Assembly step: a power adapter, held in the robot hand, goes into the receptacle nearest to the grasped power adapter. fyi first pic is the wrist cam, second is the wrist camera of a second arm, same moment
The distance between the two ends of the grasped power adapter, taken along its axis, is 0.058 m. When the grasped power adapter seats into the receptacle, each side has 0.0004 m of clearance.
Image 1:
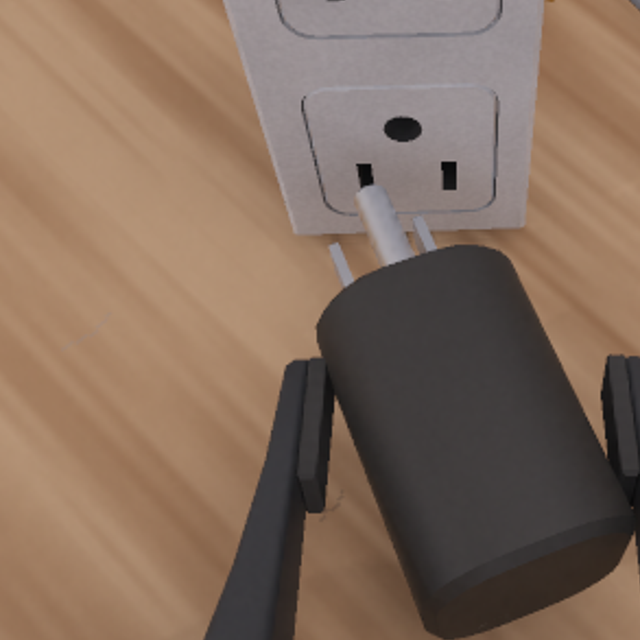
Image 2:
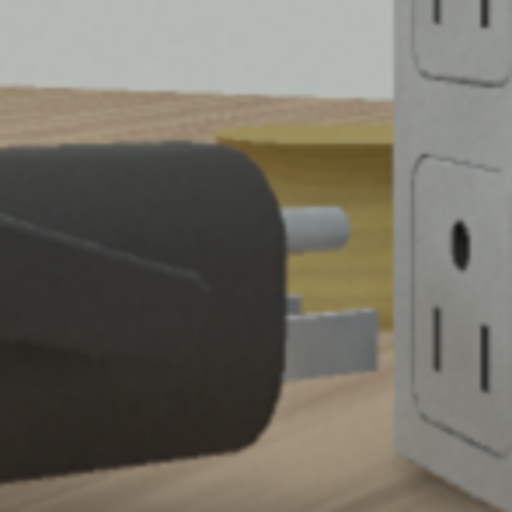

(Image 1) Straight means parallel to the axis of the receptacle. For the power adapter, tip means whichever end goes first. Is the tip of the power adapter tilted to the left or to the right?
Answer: The tip is tilted to the left.

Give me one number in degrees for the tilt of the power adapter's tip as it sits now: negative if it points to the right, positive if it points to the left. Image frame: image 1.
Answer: +19.2°

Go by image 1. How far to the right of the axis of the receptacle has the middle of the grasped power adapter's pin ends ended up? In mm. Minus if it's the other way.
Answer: -4.8

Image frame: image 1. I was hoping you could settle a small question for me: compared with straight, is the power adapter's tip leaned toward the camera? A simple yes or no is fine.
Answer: No

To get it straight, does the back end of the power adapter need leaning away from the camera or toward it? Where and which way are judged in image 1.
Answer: Away from the camera

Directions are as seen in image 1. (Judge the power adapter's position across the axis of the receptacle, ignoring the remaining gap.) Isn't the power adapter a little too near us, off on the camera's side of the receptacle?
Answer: Yes

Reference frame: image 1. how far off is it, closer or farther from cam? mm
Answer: closer, 1.4 mm
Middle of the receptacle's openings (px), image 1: (405, 155)
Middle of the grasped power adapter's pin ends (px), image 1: (373, 220)
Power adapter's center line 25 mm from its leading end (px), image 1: (436, 366)
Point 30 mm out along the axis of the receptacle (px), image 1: (409, 336)
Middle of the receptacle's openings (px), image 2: (460, 300)
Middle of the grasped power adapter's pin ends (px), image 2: (337, 283)
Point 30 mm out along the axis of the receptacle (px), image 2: (193, 314)
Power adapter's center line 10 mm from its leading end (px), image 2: (264, 289)
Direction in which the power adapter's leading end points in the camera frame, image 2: [0.80, 0.02, 0.60]
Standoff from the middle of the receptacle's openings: 12.3 mm
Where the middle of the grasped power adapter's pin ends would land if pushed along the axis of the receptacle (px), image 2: (443, 278)
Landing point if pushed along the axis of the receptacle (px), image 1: (372, 149)
